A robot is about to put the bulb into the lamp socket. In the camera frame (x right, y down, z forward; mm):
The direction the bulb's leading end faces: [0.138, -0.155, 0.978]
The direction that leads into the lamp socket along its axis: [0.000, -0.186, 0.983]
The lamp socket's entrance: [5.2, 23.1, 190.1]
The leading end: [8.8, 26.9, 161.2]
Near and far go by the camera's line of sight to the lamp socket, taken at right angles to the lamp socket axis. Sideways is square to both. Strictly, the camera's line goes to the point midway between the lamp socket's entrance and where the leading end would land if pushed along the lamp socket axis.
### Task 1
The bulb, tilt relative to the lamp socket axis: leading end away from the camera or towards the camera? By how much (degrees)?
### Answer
away, 3°

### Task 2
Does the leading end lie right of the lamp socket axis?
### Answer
yes

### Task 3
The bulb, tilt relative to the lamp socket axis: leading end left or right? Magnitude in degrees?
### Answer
right, 8°

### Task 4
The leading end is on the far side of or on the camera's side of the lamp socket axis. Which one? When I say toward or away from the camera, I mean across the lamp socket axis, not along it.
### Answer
camera's side
